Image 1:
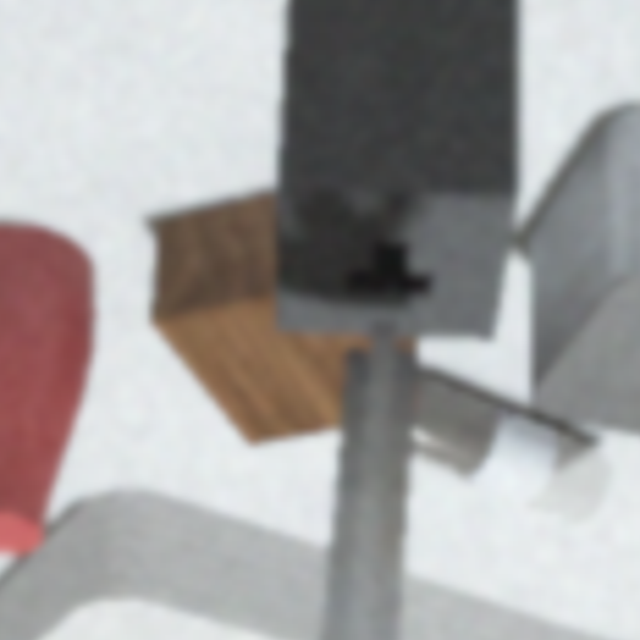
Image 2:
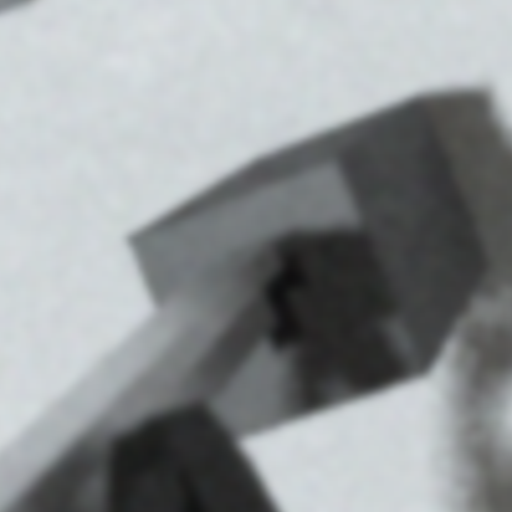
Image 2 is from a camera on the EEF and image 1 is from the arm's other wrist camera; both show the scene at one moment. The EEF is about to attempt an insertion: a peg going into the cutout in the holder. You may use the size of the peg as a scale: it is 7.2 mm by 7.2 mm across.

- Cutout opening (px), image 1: (390, 270)
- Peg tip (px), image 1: (383, 343)
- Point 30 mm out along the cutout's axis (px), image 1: (382, 544)
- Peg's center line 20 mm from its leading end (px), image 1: (369, 523)
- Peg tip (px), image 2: (250, 291)
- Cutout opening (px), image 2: (273, 306)
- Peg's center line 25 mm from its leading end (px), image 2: (193, 353)
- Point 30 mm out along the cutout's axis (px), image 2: (195, 383)
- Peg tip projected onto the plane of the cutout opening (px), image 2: (265, 277)
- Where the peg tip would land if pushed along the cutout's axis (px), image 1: (385, 288)
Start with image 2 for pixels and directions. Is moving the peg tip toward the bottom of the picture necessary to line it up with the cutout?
Yes
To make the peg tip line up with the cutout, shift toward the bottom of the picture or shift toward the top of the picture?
Down
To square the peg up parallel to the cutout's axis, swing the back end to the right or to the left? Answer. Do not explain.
Left
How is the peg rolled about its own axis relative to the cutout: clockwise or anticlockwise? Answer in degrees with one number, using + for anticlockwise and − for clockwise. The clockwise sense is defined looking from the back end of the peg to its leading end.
1
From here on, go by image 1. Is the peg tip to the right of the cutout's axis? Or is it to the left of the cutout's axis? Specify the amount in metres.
Left, 0.0005 m
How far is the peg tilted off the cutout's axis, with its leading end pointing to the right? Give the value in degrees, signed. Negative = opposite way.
2
